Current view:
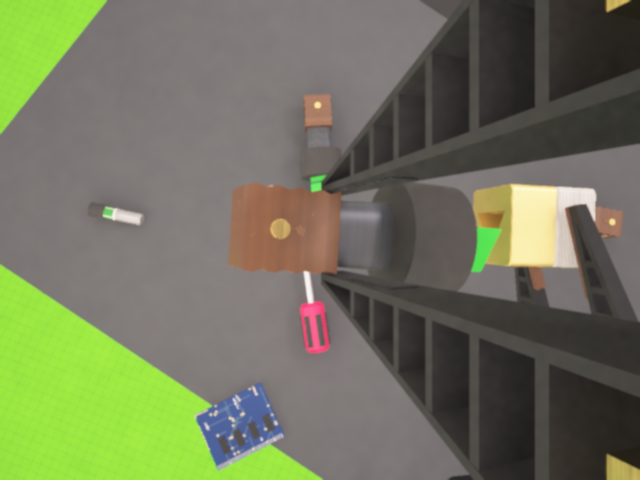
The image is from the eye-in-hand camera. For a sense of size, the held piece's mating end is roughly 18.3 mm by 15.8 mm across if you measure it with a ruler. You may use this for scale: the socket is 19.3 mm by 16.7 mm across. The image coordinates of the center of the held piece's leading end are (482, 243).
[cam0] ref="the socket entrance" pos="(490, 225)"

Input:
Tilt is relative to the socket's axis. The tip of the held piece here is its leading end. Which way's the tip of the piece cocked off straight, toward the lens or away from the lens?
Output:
Away

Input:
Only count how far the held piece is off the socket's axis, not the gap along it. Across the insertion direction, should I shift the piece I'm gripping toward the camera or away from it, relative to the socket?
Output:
I should shift it away from the camera.

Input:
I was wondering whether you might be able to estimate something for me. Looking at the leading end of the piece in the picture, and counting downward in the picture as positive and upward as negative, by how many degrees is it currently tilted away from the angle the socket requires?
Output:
+2°

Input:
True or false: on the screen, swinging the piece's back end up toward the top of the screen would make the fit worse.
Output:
True
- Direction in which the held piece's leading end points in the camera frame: [0.91, 0.06, 0.40]
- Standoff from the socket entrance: 10.3 mm
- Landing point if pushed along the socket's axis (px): (507, 244)
